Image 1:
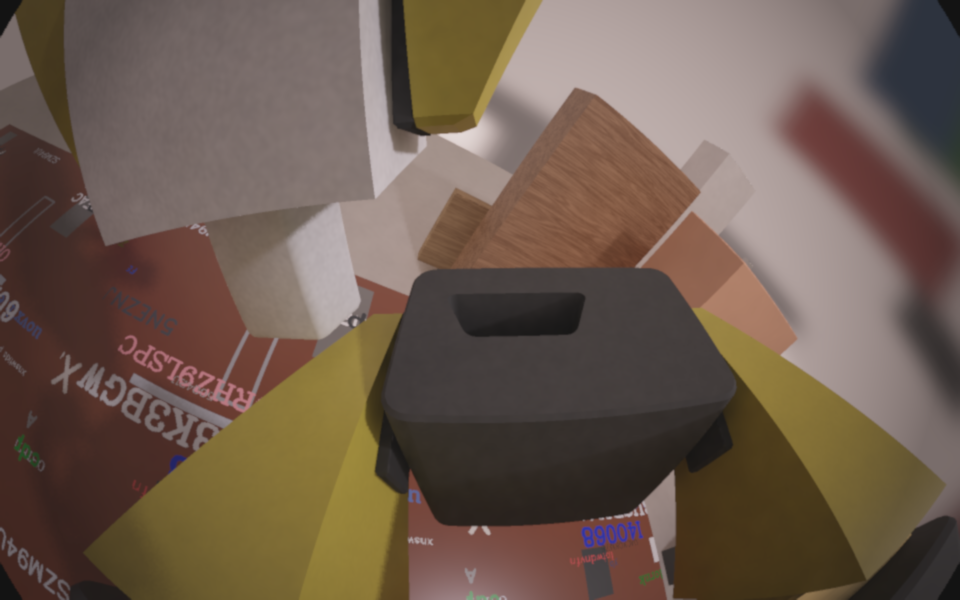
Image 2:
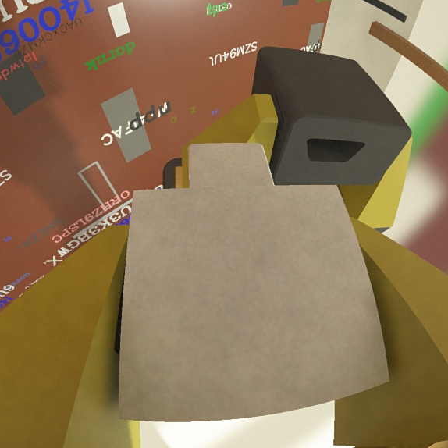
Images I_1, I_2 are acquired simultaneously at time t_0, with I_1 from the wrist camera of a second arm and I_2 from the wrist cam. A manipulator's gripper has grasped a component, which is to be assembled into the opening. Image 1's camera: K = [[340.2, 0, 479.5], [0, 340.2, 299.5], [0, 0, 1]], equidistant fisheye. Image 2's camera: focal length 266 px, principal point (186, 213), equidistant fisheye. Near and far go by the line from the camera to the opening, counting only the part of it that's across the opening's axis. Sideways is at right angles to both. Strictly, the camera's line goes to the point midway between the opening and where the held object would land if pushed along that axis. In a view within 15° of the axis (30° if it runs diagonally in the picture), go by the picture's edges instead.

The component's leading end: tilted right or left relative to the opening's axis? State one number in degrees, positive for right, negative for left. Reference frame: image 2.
-1.4
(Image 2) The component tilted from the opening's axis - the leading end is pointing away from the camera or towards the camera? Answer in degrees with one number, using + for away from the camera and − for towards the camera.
1.6
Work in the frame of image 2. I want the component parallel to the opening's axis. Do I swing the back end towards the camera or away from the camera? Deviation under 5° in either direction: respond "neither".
neither
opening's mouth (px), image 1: (519, 312)
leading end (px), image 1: (295, 320)
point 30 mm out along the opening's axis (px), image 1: (525, 64)
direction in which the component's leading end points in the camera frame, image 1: [0.02, 0.82, 0.57]
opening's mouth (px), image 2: (333, 151)
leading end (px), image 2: (224, 154)
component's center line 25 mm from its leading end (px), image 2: (237, 240)
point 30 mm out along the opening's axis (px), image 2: (370, 249)
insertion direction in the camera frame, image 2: [-0.02, -0.86, 0.51]
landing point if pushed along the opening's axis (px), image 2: (224, 153)
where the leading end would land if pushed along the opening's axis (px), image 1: (296, 322)
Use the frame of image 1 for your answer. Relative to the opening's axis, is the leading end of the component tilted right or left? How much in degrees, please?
1.2° left
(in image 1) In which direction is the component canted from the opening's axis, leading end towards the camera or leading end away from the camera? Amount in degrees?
1.8° towards
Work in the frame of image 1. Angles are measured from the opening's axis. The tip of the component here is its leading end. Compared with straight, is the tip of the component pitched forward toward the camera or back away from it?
The tip is pitched forward toward the camera.
